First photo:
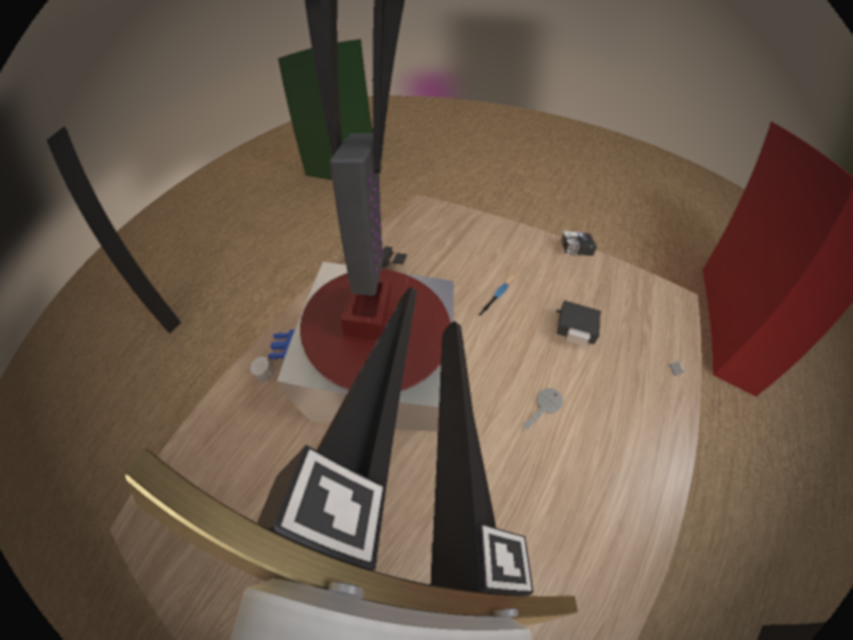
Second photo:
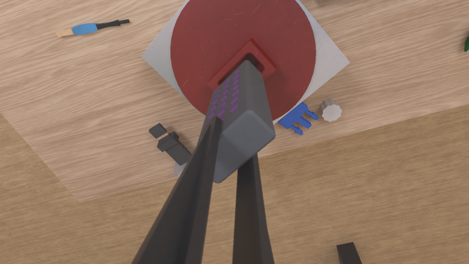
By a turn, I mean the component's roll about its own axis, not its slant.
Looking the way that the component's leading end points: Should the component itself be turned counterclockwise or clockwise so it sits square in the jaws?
counterclockwise
